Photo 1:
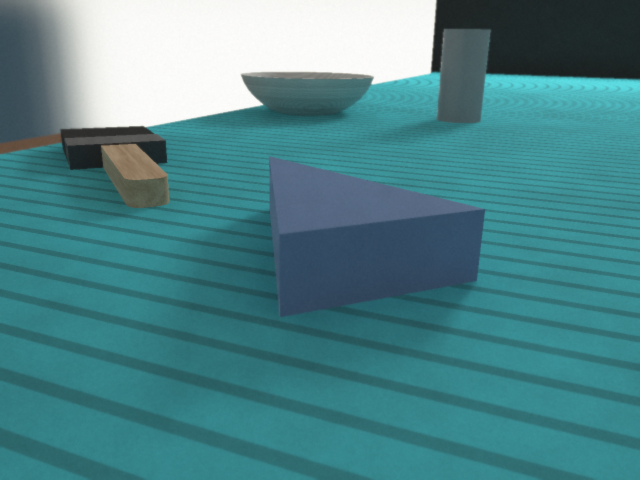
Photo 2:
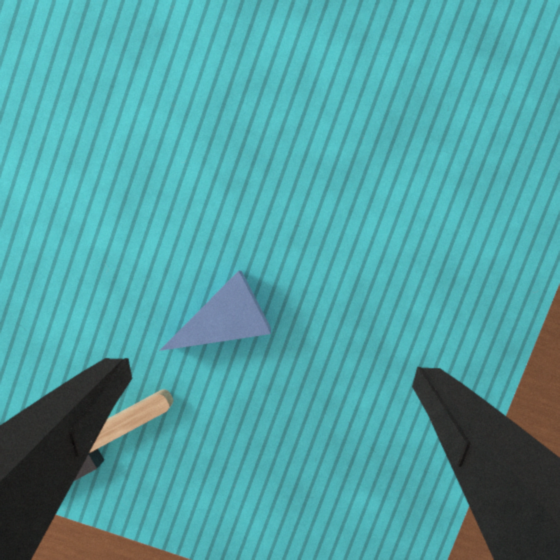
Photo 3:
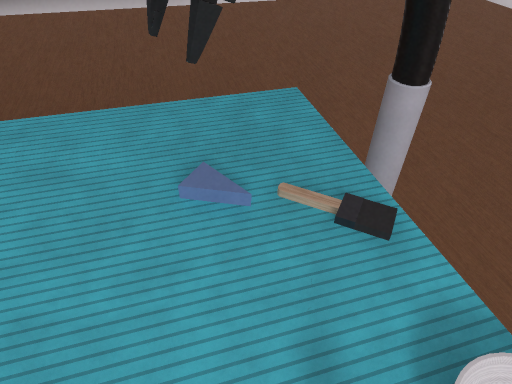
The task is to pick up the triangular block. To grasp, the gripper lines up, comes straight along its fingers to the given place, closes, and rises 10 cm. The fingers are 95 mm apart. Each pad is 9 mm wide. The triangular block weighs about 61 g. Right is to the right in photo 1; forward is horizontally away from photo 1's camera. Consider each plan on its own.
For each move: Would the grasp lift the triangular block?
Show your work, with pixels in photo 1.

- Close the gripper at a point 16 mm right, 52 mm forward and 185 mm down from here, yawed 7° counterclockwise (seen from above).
Open fingertips: (390, 200) and (453, 299)
Their height above the table: 6 mm
Way in: clear.
The fingers overlap it by 19 mm from their tips.
They meet a corner or a slope.
That's too steep for friction to hold.
Answer: No.

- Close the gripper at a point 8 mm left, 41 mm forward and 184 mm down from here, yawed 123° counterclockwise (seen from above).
Open fingertips: (193, 271) and (458, 226)
Their height above the table: 7 mm
Way in: clear.
The fingers overlap it by 18 mm from their tips.
Width at the pads: 53 mm
Once gripped, the pads press on it about 20° from head-on.
Weight: about 61 g
Center of mass: (336, 226)
The pads can hold that.
Answer: Yes.

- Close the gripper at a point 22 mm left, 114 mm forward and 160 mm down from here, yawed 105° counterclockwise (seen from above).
Open fingertips: (188, 133) and (412, 131)
Their height above the table: 31 mm
Way in: clear.
Between the pads: nothing. They close 21 mm to the side of it.
Answer: No.

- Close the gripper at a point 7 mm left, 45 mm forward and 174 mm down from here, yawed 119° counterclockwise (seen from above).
Open fingertips: (195, 228) and (469, 197)
Their height above the table: 17 mm
Way in: clear.
The fingers overlap it by 7 mm from their tips.
Width at the pads: 48 mm
Once gripped, the pads press on it about 20° from head-on.
Weight: about 61 g
Center of mass: (336, 226)
The pads can hold that.
Answer: Yes.

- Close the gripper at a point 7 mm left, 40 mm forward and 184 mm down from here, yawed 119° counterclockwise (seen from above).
Open fingertips: (194, 268) and (471, 229)
Their height above the table: 7 mm
Way in: clear.
The fingers overlap it by 18 mm from their tips.
Width at the pads: 54 mm
Once gripped, the pads press on it about 20° from head-on.
Weight: about 61 g
Center of mass: (336, 226)
The pads can hold that.
Answer: Yes.
